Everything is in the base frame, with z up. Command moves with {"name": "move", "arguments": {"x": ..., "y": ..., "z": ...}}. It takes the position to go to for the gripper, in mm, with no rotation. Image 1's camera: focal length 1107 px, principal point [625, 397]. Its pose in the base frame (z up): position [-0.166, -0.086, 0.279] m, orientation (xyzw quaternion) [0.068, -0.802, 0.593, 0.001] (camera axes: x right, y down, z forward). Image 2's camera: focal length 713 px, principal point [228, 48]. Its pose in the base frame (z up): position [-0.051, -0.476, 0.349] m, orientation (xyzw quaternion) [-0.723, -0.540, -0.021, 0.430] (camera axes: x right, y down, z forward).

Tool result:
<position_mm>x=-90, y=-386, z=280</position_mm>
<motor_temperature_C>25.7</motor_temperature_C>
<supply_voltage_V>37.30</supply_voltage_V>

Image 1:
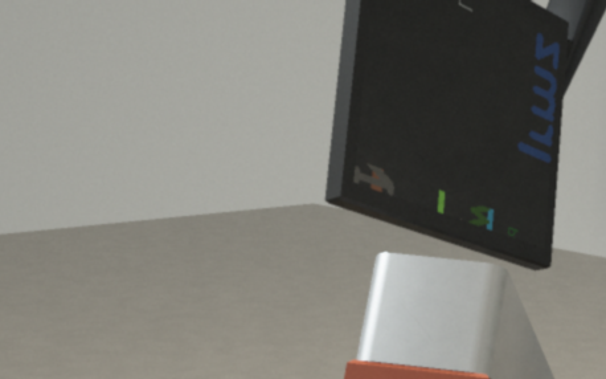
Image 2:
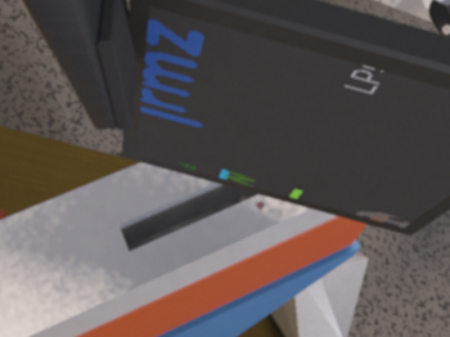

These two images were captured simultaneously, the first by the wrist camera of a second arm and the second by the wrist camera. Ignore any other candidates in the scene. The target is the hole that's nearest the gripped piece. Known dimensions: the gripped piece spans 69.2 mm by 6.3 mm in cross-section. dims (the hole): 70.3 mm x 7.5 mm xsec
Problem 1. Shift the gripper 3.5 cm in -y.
{"name": "move", "arguments": {"x": -90, "y": -421, "z": 280}}

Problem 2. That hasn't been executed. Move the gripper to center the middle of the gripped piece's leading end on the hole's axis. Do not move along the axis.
{"name": "move", "arguments": {"x": -98, "y": -386, "z": 280}}
